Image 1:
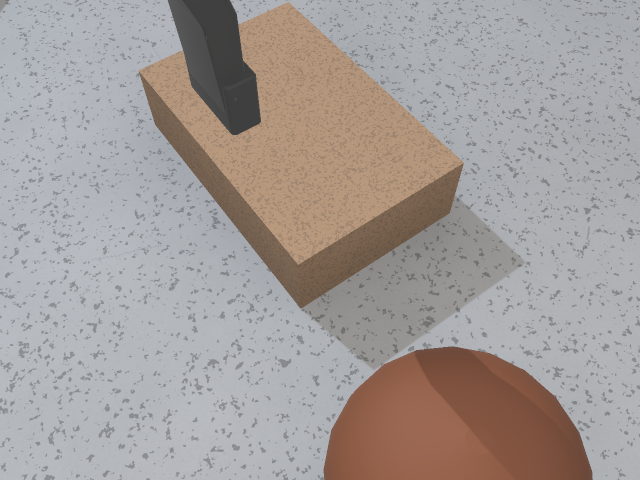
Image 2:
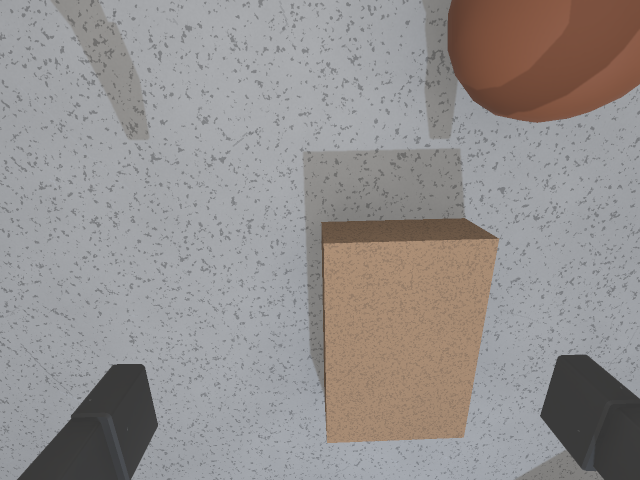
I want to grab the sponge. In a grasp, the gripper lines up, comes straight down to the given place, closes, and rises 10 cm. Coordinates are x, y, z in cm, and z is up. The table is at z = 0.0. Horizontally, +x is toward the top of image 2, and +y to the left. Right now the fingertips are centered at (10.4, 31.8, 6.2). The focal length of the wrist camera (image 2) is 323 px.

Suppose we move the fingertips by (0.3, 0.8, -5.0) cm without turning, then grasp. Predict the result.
A finger hits the sponge on the way in.

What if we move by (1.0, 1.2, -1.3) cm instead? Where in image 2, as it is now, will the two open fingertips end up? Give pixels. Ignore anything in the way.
(121, 329) and (480, 323)
